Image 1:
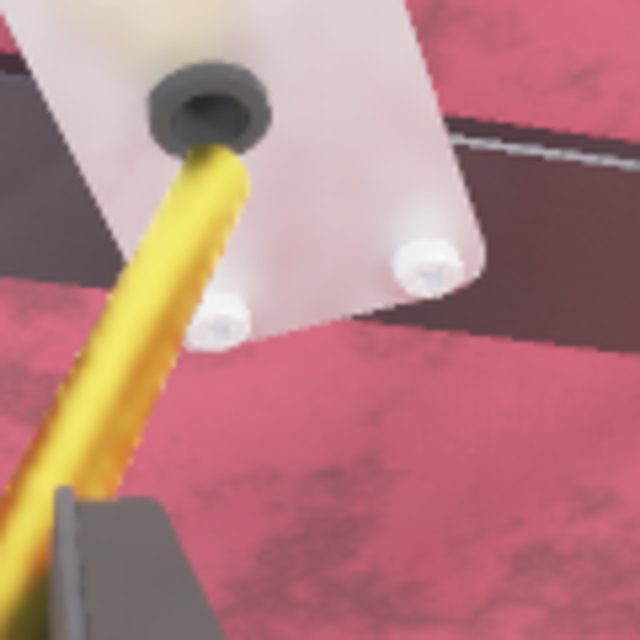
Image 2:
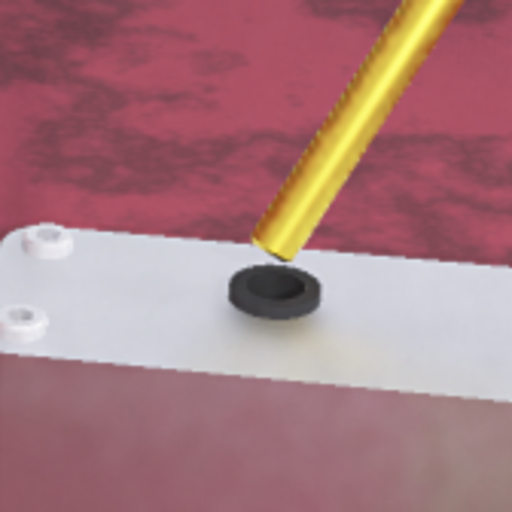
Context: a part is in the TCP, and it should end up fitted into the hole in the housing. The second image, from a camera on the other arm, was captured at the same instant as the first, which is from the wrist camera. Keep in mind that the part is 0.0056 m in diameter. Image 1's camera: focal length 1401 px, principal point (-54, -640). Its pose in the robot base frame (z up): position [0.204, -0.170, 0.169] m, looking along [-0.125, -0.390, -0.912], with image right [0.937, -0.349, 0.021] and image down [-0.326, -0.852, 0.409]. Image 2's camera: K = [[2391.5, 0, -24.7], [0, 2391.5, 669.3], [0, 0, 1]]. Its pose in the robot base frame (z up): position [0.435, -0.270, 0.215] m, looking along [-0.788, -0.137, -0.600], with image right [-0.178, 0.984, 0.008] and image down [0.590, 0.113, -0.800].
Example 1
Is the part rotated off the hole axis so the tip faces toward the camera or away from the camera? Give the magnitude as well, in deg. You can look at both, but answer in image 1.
Away, 27 deg

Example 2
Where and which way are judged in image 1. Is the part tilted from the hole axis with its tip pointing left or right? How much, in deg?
Right, 23 deg

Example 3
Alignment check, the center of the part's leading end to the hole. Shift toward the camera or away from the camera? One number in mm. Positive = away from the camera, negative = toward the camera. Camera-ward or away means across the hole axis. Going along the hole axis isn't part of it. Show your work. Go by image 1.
Image 1: tip at (218, 173), hole at (210, 121)
Image 2: tip at (268, 252), hole at (275, 285)
Let g be the gap along the axis, d the offset away from image 1's camera, and s the offset to the right in image 1
s ≈ -0.2 mm
In image 1 it looks 3.8 mm out along the axis: 0.8 g + 0.6 d = 3.8
In image 2 it looks -1.1 mm across the axis (right is positive): -0.99 d - 0.17 s = -1.1
Solving: g = 3.9 mm, d = 1.1 mm
=> -1.1

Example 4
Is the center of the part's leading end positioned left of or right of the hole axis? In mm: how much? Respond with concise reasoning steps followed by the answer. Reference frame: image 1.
Tip at (218, 173), hole at (210, 121)
Gap along the axis ≈ 3.9 mm
Pushed straight in, it lands at (209, 130)
Its miss has a component of 2.9 px left
Scale that way ≈ 11.81 px/mm
Offset = 2.9 / 11.81 = 0.2 mm
=> Left, 0.2 mm
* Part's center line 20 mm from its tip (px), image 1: (138, 335)
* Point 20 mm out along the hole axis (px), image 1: (264, 373)
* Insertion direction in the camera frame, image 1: [-0.02, -0.41, 0.91]
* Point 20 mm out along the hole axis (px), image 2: (290, 120)
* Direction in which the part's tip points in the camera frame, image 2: [-0.52, 0.80, 0.30]
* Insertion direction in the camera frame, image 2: [-0.01, 0.80, 0.60]
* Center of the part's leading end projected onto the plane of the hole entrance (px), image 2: (265, 283)
